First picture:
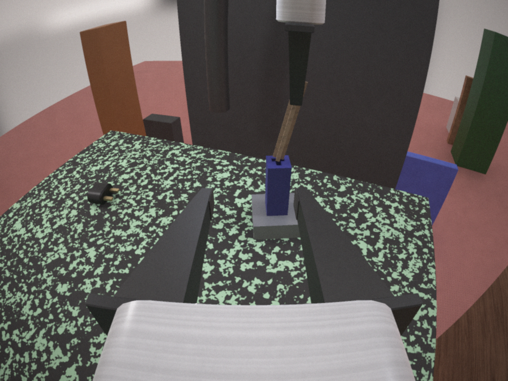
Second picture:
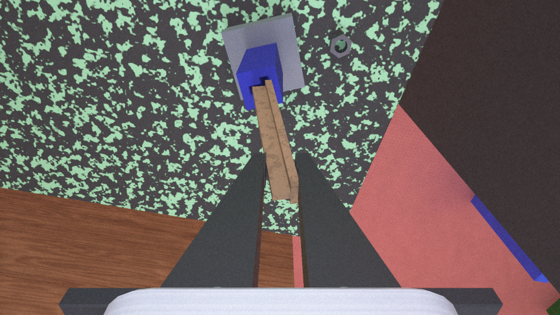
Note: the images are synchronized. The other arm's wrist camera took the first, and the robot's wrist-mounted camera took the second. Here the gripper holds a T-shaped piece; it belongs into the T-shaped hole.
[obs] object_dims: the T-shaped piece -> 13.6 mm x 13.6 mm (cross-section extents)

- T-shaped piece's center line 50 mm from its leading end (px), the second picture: (272, 134)
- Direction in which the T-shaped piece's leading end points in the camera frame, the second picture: [-0.16, -0.69, 0.70]
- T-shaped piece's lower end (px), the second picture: (261, 88)
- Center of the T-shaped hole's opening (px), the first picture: (278, 161)
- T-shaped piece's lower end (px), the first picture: (277, 158)
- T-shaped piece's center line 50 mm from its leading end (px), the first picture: (289, 120)
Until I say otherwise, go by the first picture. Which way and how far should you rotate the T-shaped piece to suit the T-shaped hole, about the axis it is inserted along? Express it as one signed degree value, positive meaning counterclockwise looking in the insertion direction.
+12°
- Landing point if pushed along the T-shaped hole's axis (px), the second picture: (262, 87)
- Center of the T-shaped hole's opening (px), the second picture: (260, 88)
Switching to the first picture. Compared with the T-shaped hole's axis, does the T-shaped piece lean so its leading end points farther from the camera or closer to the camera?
Closer
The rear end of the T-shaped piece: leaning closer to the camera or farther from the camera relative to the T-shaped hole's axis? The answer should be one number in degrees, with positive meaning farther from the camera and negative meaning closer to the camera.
9
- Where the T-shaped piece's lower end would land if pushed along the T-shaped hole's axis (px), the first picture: (277, 160)
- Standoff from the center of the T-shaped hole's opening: 2.8 mm
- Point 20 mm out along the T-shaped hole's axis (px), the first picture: (279, 147)
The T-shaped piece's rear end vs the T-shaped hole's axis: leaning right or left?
Right
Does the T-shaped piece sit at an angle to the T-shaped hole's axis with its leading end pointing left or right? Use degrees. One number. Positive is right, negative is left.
-14
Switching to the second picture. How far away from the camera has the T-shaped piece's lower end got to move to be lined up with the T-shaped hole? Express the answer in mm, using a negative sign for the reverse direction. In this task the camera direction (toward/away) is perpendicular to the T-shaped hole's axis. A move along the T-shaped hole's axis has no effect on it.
1.2
